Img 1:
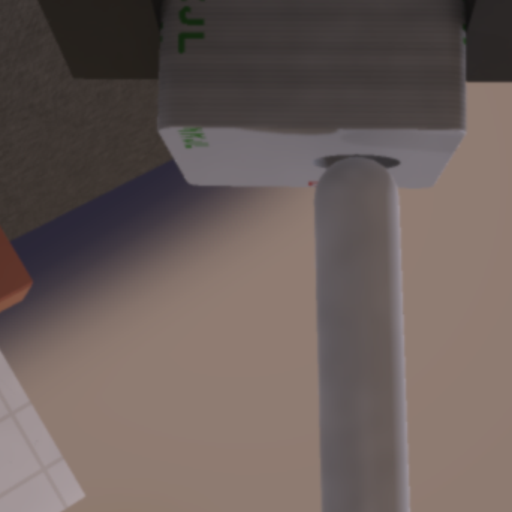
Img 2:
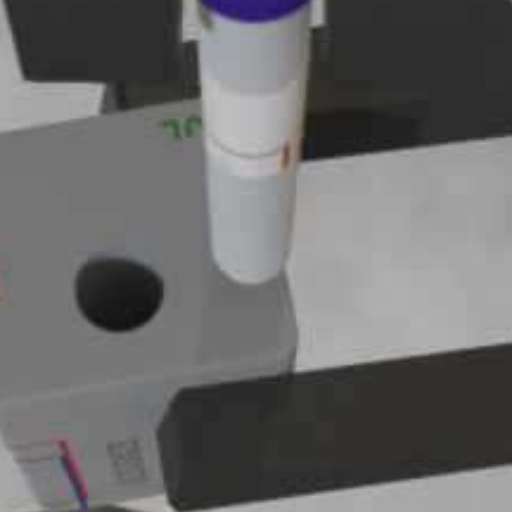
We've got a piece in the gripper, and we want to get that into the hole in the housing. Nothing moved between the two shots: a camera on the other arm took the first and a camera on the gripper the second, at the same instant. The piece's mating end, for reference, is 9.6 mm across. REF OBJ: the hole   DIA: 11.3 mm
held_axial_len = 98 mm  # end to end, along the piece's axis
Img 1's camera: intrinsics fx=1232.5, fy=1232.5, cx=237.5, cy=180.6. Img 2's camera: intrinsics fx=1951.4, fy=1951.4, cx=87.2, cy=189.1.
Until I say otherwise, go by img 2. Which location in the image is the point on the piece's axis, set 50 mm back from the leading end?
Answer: (252, 126)
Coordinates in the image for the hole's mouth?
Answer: (119, 288)
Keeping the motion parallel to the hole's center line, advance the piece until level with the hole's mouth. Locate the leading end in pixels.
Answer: (251, 259)
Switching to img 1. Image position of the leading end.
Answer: (355, 158)
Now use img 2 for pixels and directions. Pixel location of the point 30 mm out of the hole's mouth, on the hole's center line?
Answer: (103, 215)
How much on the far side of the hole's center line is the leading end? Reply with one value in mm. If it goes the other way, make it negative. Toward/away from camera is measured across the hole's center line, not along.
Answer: 2.2
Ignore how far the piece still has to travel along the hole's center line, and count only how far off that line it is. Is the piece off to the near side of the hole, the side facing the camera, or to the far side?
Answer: far
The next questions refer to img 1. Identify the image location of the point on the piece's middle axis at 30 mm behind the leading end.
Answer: (363, 427)
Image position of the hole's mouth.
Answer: (356, 162)
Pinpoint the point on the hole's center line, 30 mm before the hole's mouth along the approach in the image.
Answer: (354, 402)
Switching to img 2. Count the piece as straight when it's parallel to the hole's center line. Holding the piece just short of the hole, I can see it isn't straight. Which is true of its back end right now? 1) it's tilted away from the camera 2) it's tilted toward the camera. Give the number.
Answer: 2
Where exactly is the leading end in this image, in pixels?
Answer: (251, 254)
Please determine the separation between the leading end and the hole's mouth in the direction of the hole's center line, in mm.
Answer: 2.6 mm
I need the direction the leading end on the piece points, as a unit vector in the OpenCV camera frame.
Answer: [0.08, 0.28, 0.96]
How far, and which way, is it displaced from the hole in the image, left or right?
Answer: 16.6 mm right
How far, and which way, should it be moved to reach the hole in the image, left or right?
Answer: 16.6 mm left
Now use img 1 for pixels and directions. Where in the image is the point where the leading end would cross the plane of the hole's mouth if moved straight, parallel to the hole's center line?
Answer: (355, 136)
